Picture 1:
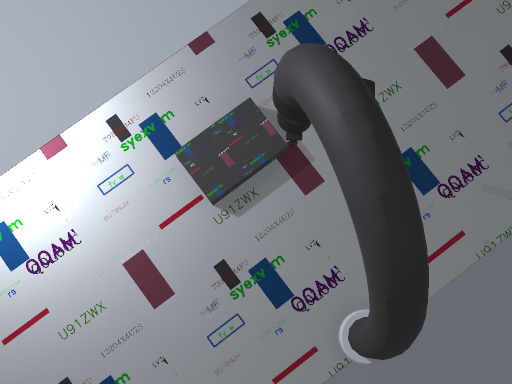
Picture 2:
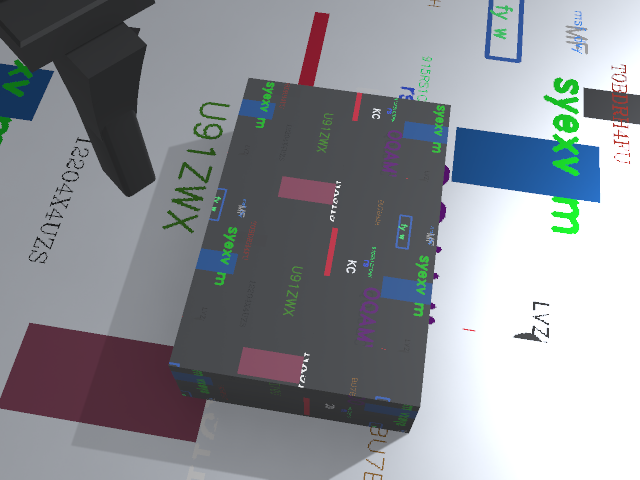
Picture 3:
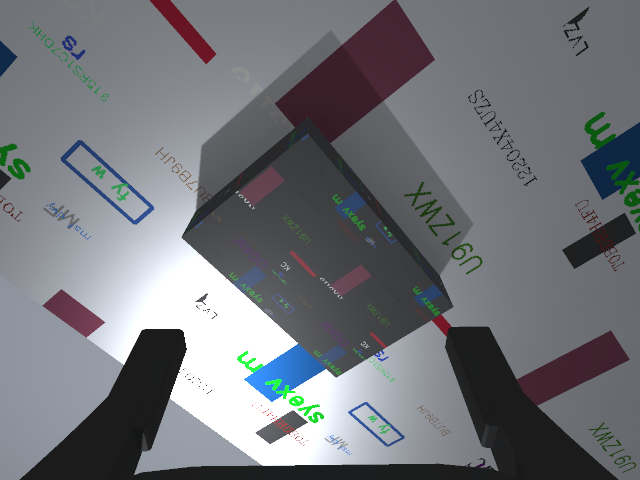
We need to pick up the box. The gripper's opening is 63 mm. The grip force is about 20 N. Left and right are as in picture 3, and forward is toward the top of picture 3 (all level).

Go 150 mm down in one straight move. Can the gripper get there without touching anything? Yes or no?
Yes
